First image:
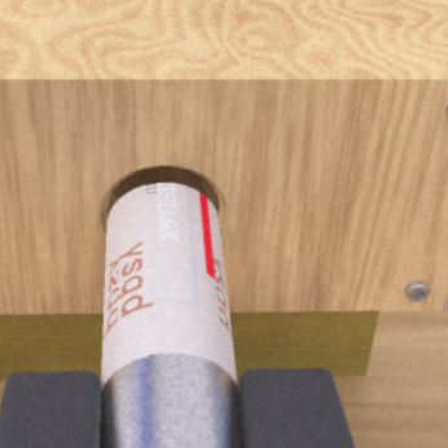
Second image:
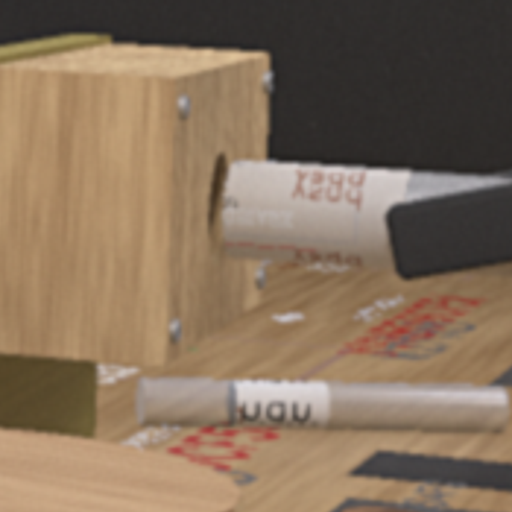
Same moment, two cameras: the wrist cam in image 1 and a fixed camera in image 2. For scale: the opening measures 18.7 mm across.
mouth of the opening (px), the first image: (163, 214)
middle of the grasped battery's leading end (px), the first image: (163, 224)
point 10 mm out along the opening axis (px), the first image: (165, 258)
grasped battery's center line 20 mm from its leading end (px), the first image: (166, 319)
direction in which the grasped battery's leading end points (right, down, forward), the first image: [-0.04, -0.55, 0.84]
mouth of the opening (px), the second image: (218, 208)
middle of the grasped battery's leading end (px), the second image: (230, 208)
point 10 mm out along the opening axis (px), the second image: (271, 212)
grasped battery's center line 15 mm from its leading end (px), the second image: (309, 214)
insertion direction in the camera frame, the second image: [-0.96, -0.03, 0.28]
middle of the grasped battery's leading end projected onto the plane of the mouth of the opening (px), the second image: (218, 208)
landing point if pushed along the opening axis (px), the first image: (162, 214)
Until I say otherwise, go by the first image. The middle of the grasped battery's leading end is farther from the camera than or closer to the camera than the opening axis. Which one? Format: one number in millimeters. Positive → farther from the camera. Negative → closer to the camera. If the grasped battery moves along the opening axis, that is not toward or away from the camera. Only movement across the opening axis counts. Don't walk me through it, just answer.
-0.1
